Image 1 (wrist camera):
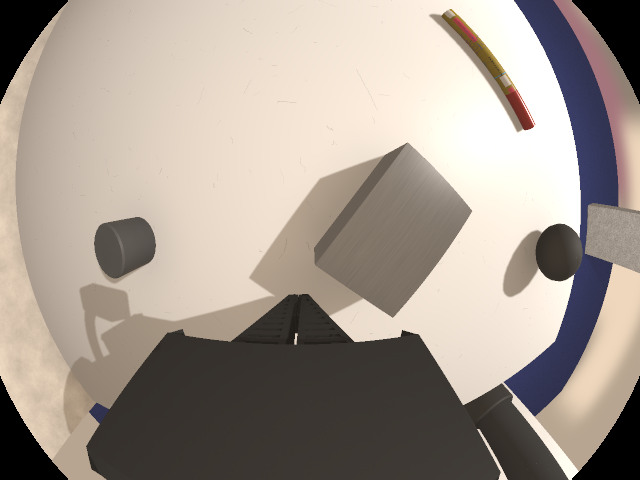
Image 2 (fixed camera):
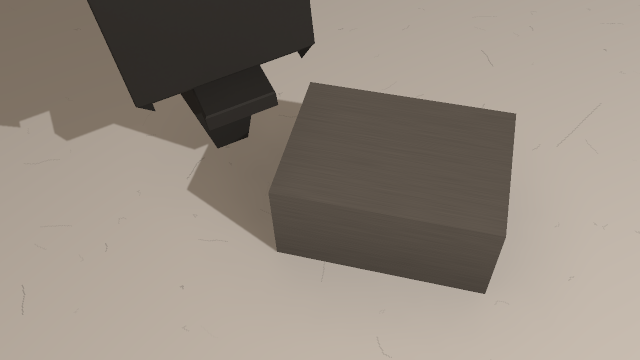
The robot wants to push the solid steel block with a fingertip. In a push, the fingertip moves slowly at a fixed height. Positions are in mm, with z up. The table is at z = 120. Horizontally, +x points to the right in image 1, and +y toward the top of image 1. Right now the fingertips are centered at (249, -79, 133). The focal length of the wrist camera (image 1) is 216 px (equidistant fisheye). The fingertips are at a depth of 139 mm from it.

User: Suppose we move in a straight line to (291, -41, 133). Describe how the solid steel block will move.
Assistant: It slides along with almost no turn.

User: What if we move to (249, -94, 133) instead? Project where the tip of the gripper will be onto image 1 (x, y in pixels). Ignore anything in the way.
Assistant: (300, 322)
